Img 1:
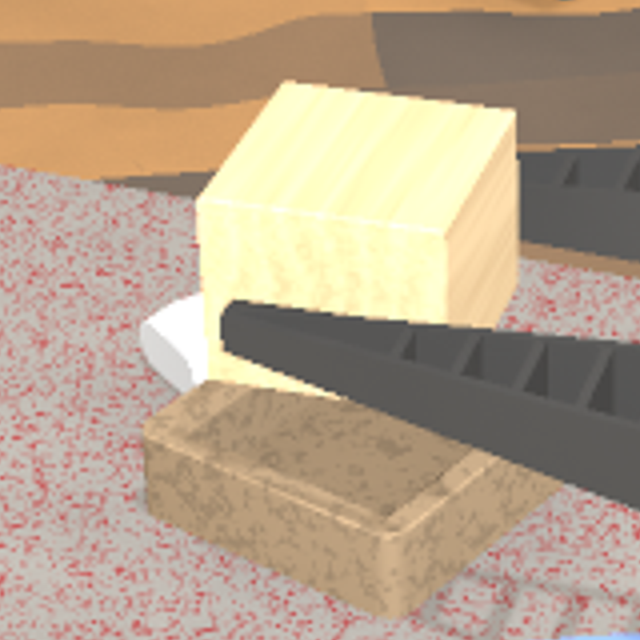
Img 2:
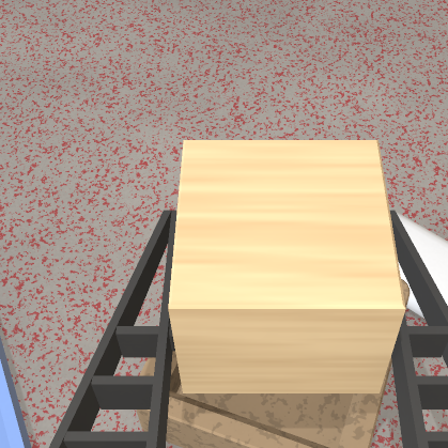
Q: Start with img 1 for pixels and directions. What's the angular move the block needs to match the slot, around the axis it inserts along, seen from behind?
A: 20 degrees clockwise

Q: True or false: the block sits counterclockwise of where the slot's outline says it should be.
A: True.

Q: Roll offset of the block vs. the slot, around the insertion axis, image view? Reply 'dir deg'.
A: ccw 20

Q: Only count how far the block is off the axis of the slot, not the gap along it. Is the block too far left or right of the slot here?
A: right

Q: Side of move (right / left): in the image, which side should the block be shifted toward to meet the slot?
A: Left
